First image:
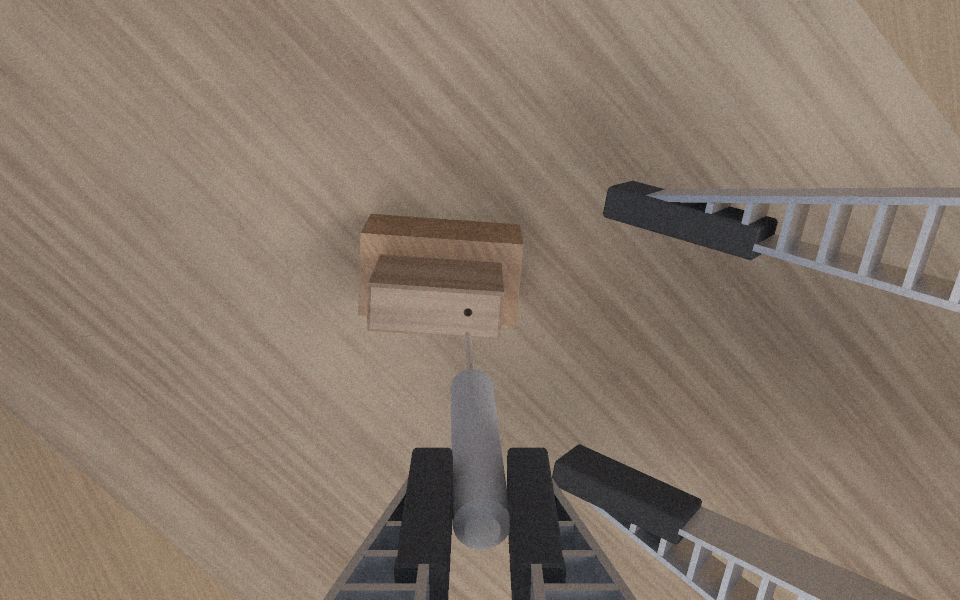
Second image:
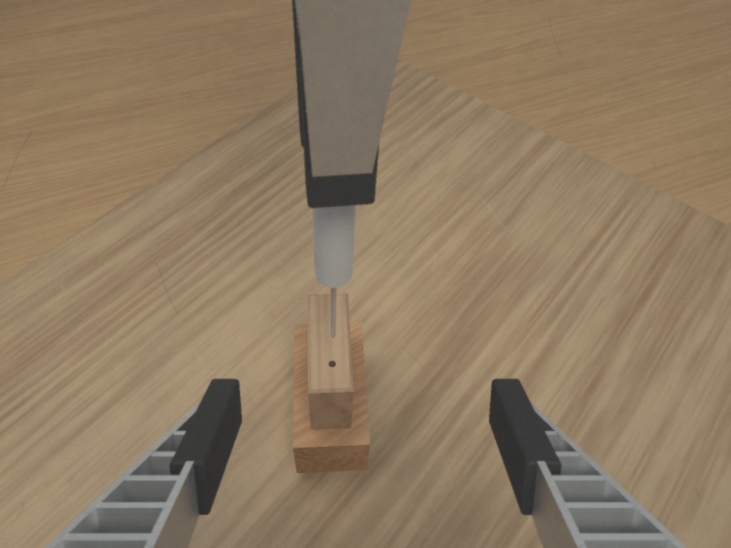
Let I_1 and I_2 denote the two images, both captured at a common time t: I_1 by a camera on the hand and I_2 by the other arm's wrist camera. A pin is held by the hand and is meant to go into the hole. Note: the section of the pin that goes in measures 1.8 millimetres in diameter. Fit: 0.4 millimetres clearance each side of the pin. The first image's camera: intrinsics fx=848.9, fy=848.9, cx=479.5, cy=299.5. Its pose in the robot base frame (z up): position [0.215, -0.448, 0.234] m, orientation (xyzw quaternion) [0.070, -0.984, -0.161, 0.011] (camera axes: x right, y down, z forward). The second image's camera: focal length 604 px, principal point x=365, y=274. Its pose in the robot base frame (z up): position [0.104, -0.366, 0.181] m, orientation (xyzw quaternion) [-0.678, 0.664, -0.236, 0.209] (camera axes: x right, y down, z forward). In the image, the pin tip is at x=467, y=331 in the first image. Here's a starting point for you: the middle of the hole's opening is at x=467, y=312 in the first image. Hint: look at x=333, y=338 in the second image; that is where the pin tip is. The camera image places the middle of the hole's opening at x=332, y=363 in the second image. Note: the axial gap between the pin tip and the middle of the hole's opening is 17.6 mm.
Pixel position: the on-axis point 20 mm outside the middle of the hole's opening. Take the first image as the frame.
x=466, y=336
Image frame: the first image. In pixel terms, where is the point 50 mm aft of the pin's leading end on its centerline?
x=473, y=409
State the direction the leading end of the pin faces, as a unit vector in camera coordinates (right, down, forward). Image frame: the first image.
[-0.04, -0.32, 0.95]
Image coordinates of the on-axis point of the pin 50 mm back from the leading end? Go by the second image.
x=333, y=247
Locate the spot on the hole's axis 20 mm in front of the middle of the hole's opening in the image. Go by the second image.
x=332, y=334
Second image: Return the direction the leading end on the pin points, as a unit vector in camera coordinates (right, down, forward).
[-0.05, 0.56, 0.83]
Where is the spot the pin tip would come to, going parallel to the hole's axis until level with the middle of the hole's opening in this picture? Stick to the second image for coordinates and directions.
x=333, y=363
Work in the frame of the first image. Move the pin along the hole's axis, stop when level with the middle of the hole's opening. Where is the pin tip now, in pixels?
x=468, y=311
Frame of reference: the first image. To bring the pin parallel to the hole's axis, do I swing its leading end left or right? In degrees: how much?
Right, 2°
